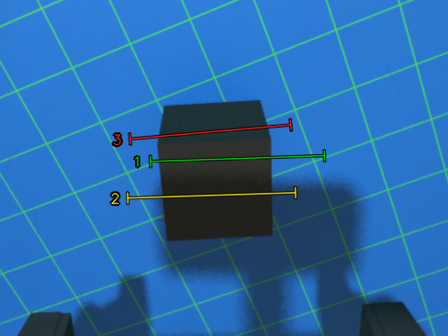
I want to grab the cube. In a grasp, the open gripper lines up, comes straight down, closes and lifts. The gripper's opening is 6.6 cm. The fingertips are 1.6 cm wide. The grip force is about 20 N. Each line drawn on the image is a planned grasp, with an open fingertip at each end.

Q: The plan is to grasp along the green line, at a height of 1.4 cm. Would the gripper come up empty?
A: No.
